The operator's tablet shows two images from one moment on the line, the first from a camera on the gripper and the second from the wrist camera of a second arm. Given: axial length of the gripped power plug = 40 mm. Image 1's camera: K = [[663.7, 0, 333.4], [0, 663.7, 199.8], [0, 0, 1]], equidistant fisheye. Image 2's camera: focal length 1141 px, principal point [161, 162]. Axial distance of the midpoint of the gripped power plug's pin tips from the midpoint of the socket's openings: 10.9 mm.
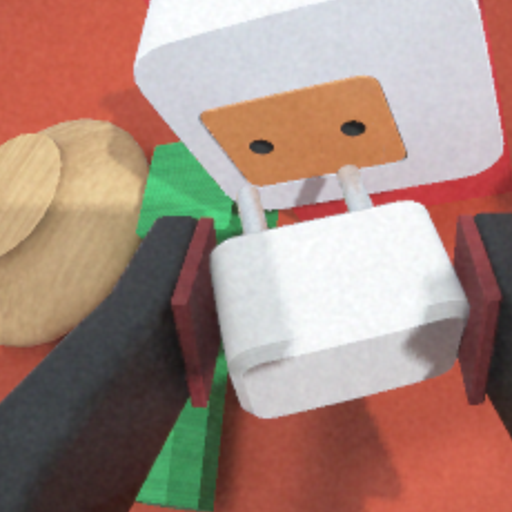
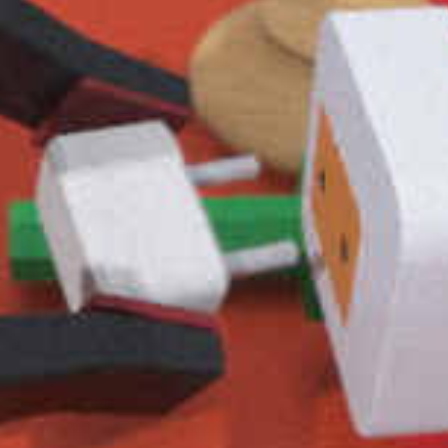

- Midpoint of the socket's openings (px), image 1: [306, 137]
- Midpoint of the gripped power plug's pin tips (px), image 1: [297, 181]
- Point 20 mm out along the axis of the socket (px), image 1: [304, 227]
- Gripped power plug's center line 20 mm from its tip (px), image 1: [323, 266]
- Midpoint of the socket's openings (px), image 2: [332, 214]
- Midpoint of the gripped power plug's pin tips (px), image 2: [274, 208]
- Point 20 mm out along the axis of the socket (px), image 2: [226, 220]
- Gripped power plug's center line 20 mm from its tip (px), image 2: [174, 227]
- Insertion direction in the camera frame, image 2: [1.00, -0.06, 0.07]
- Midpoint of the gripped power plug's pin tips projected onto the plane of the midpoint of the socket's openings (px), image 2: [332, 204]
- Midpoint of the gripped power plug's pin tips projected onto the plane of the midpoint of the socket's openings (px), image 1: [298, 134]
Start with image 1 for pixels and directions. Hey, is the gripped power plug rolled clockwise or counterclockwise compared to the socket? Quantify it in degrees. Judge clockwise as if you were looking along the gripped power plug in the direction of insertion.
17° clockwise
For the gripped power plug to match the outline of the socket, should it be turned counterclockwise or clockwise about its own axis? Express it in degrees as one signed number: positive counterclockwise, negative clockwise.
17
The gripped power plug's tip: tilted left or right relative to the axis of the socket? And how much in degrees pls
13° left
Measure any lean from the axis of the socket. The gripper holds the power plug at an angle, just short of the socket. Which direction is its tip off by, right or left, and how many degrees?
Left, 13 degrees
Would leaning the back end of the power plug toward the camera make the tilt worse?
Yes
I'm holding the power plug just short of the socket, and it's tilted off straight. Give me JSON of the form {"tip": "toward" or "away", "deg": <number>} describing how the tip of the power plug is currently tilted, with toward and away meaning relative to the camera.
{"tip": "away", "deg": 12}
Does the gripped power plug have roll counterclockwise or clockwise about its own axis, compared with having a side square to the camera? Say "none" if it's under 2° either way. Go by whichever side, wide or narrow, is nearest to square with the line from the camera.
Clockwise
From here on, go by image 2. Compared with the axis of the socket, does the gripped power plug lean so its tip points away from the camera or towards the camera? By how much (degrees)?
16° away
